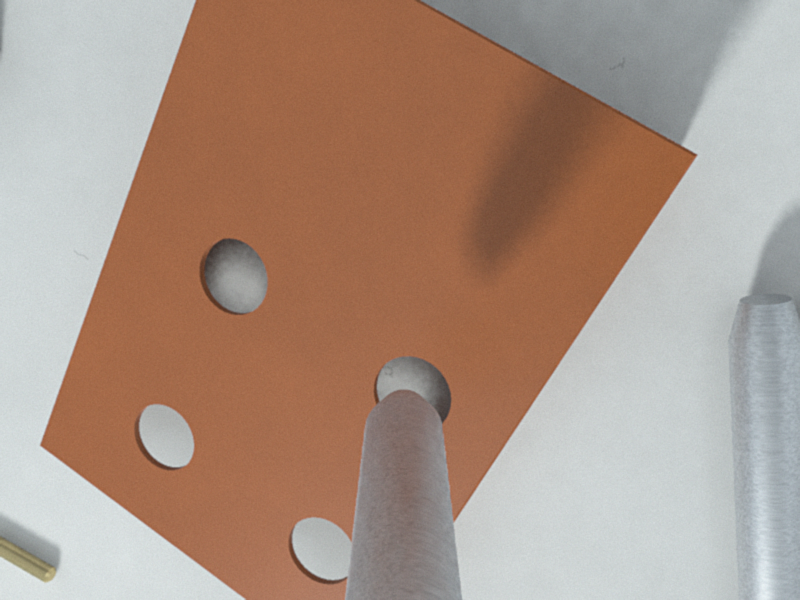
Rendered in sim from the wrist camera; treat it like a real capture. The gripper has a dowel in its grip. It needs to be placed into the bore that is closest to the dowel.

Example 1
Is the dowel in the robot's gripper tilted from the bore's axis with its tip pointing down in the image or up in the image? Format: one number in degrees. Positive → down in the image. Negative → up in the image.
-1
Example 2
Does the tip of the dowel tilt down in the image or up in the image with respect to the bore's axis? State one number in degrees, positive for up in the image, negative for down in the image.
1
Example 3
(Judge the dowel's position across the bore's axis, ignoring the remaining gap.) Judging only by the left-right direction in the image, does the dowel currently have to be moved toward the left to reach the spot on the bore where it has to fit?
Yes
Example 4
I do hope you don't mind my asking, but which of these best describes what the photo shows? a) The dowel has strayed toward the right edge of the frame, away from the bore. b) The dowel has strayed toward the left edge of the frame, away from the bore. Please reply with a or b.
a
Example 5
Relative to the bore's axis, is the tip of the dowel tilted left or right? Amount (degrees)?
left, 20°
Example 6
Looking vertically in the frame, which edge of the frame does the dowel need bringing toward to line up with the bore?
The bottom edge
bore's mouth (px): [411, 395]
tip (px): [403, 412]
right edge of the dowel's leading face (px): [428, 411]
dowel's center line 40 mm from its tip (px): [403, 553]
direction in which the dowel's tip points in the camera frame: [0.00, -0.27, 0.96]
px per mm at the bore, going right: 5.2
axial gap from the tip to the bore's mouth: 14.8 mm
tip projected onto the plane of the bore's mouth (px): [431, 382]
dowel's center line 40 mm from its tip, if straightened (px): [287, 537]
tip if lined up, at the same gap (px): [382, 426]
